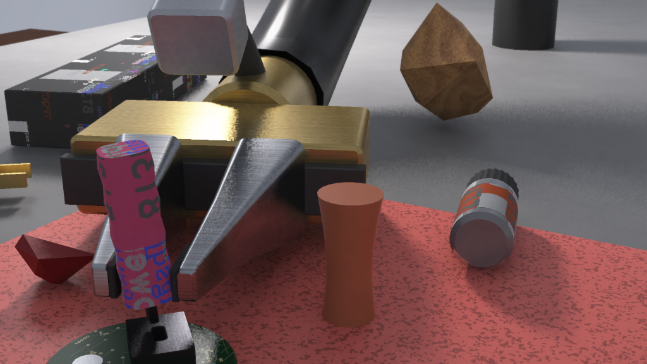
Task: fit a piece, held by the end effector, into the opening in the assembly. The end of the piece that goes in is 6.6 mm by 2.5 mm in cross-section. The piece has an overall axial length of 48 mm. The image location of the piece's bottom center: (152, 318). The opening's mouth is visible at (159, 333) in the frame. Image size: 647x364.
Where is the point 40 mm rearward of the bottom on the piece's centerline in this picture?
(128, 180)
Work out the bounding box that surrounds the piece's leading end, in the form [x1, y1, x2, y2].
[145, 311, 160, 325]
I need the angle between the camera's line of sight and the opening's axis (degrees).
60°
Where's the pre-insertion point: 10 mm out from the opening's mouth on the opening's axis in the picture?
(156, 300)
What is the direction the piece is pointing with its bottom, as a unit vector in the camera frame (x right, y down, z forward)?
[0.08, 0.93, 0.35]
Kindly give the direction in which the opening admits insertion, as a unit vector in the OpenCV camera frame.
[-0.01, 0.94, 0.33]
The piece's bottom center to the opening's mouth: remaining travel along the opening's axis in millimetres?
2.7 mm
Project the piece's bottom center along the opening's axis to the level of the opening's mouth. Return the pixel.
(153, 327)
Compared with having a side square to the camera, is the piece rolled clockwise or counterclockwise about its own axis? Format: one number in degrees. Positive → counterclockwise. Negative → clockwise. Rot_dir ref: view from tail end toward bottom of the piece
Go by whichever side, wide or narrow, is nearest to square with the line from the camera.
8
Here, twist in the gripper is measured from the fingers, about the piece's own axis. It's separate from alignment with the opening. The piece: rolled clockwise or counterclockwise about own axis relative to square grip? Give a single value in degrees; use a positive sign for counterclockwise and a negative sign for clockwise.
30
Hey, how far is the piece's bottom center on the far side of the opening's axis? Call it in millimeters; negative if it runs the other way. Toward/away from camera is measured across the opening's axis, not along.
3.7
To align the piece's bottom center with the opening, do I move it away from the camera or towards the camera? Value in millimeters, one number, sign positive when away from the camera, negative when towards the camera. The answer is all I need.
-3.7
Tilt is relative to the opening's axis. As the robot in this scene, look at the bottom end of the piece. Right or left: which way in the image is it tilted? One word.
right
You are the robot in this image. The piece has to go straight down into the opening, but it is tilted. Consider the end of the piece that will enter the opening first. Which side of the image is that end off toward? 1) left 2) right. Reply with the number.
2
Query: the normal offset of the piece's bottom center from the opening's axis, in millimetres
3.9 mm
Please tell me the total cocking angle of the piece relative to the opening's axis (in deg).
5°
